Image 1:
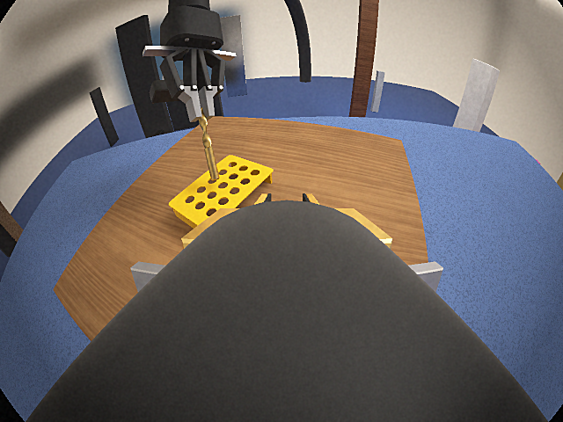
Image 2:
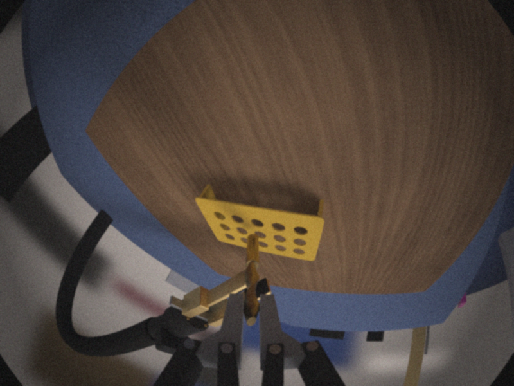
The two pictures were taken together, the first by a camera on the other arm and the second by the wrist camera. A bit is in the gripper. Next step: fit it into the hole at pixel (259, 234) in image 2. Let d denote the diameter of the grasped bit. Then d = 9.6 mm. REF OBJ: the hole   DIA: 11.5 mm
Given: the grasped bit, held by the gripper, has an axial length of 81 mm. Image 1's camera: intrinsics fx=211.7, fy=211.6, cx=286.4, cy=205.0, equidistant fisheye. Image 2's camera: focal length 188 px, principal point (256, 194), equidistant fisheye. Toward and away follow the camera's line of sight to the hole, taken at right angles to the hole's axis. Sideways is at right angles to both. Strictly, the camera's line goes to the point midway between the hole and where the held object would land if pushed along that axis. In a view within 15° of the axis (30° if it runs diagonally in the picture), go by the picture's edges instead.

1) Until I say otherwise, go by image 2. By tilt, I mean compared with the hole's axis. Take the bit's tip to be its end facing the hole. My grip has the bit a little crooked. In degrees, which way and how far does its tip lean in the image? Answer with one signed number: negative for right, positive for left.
11°
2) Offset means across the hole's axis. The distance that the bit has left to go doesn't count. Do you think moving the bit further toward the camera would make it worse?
Yes
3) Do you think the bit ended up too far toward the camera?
Yes
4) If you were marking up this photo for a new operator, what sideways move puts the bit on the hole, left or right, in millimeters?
Right, 5 mm
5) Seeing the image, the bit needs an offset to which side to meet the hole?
The right
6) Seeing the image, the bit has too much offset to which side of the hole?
The left
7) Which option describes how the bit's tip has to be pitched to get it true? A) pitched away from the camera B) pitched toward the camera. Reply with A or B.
B
